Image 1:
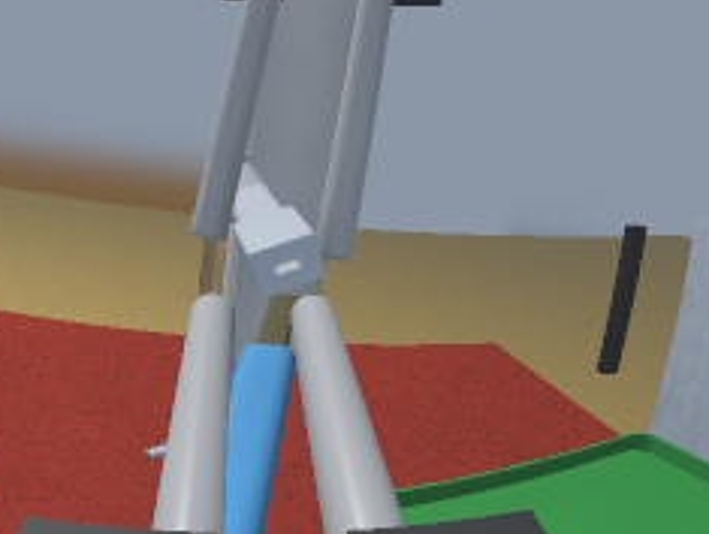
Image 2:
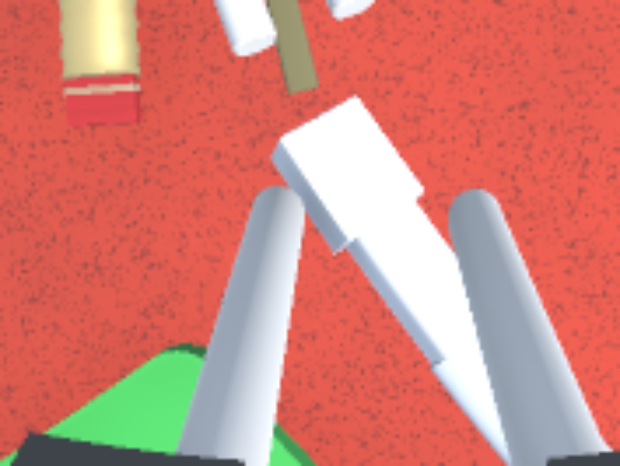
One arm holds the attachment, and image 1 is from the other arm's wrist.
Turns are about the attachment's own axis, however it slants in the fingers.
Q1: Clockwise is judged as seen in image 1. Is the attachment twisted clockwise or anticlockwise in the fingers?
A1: anticlockwise
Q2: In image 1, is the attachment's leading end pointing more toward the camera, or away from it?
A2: toward
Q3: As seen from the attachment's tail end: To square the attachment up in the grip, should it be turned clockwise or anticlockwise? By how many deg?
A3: anticlockwise, 15.9°
